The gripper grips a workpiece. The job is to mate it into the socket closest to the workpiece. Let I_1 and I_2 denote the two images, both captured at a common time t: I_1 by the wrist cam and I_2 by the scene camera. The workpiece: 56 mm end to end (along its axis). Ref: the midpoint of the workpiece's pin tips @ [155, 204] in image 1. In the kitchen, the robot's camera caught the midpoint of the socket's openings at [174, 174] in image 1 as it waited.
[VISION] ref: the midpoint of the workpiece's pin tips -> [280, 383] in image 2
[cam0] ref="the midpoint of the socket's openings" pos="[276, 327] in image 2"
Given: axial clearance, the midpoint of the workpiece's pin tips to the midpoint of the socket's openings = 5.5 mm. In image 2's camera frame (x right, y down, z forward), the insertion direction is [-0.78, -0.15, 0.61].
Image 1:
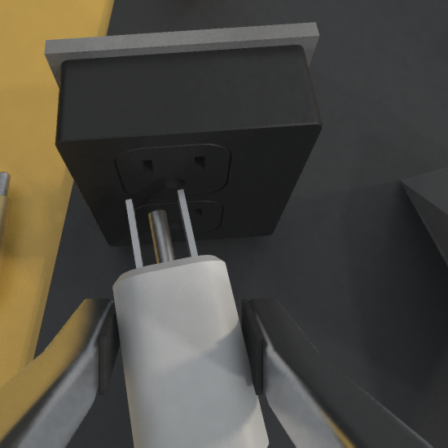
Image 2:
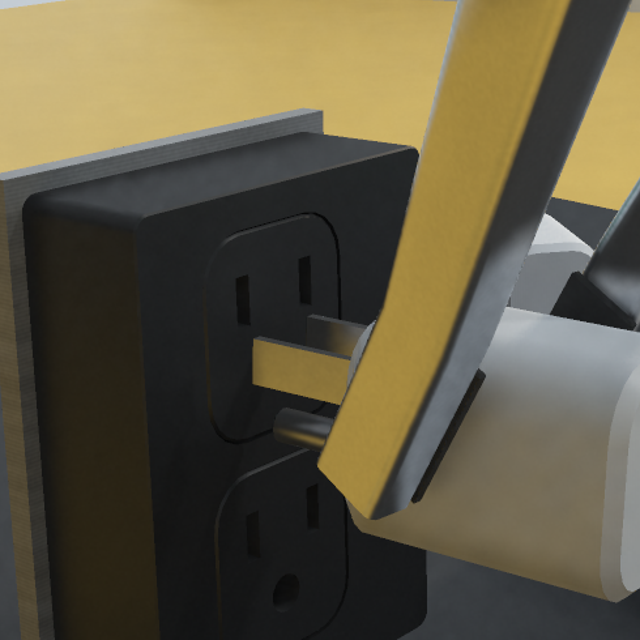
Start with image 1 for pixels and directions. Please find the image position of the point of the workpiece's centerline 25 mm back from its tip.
[174, 304]
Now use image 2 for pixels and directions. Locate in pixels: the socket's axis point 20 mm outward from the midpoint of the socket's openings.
[386, 352]
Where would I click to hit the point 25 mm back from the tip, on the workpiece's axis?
[439, 421]
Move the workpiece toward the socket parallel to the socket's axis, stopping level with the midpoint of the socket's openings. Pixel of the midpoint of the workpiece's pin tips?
[251, 376]
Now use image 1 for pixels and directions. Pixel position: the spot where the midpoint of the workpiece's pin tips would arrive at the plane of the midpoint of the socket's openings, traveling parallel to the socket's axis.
[154, 184]
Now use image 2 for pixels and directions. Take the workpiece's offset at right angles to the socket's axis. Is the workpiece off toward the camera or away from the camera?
toward the camera
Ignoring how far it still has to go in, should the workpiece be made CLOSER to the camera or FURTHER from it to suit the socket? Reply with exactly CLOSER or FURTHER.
FURTHER
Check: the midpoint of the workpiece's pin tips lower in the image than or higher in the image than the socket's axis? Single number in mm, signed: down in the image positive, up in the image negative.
+7.4
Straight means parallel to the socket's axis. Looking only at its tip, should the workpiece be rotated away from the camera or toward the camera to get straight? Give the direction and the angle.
Away from the camera, 8°
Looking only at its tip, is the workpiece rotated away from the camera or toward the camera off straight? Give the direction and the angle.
Toward the camera, 8°
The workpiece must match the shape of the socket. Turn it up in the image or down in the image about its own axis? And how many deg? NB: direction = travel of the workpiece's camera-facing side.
1 degree down
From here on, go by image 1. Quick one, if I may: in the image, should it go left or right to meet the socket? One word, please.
right
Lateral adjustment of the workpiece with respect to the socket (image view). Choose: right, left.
Right
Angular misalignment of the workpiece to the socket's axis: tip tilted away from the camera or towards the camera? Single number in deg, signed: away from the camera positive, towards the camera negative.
-2
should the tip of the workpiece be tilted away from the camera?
yes
